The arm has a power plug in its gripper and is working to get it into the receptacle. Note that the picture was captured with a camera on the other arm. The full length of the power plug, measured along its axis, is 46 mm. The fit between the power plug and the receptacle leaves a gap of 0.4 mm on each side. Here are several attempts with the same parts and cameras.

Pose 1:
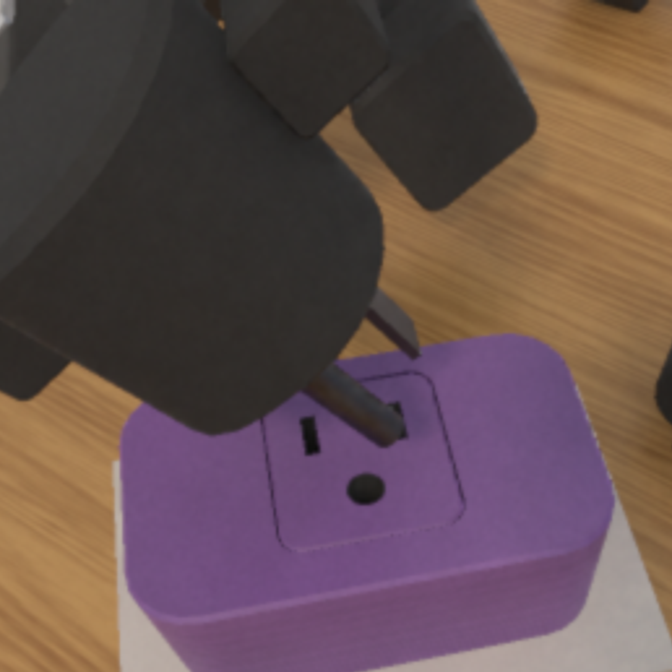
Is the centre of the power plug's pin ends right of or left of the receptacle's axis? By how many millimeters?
Right, 4.4 mm
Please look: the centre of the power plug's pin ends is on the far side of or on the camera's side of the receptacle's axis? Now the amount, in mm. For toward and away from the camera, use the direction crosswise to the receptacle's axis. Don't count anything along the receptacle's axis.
Camera's side, 1.3 mm
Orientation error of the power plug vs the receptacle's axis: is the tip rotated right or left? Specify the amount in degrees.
Right, 34°
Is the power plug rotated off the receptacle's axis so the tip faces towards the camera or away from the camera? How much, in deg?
0°
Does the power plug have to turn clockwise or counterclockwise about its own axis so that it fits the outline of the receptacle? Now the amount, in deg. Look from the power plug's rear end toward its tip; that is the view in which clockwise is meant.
0°
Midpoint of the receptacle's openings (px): [359, 455]
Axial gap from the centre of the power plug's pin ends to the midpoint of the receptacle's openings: 12.5 mm

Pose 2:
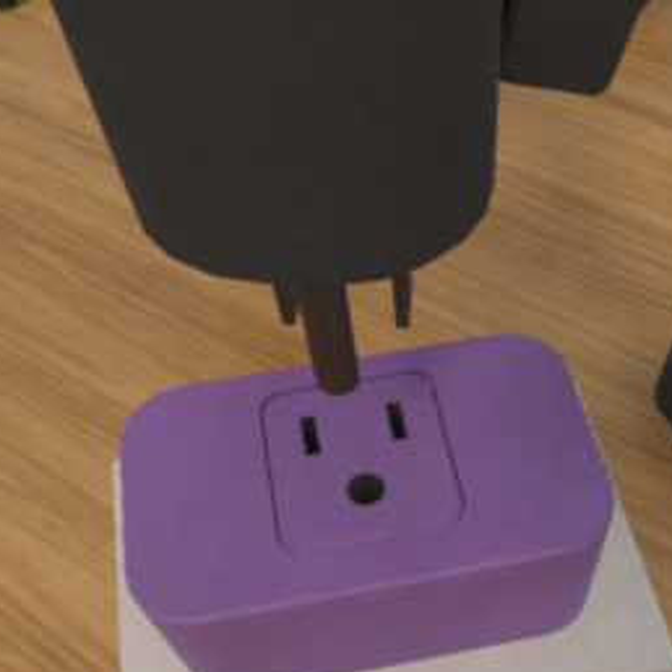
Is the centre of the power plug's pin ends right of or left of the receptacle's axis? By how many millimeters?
Right, 0.6 mm
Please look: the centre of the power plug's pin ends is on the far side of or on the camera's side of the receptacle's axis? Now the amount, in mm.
Camera's side, 4.7 mm
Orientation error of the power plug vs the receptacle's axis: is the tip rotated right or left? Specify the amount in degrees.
0°
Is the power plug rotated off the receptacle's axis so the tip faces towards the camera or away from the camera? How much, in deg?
0°
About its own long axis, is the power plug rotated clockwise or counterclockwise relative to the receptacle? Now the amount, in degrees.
Clockwise, 15°
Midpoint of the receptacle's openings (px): [359, 455]
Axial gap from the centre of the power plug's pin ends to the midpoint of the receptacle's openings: 25.8 mm
